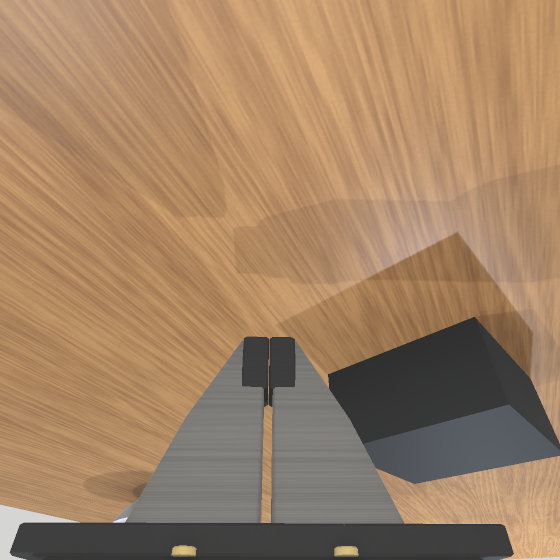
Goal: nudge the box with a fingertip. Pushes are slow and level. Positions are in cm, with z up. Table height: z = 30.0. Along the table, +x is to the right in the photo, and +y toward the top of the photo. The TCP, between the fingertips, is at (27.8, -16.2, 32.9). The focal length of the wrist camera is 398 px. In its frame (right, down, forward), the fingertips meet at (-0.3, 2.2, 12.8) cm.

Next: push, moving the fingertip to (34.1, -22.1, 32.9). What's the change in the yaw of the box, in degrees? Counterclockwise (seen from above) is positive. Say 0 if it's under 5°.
0
